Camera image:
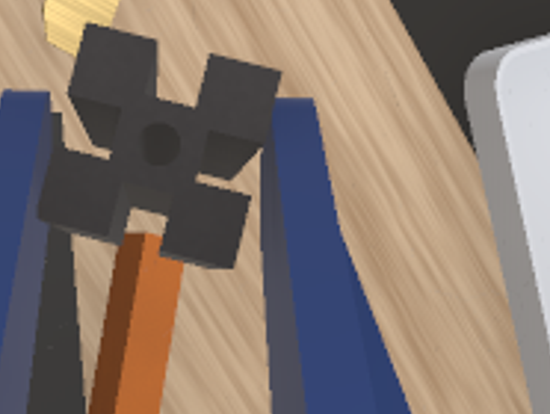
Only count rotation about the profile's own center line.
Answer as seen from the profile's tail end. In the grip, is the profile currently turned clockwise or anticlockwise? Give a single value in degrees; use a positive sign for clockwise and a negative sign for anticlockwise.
13
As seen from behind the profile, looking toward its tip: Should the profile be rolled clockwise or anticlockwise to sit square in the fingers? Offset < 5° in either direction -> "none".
anticlockwise
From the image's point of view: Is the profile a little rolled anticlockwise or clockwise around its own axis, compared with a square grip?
clockwise
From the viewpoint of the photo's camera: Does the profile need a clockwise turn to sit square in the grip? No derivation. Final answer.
no
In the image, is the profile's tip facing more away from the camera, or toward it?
away
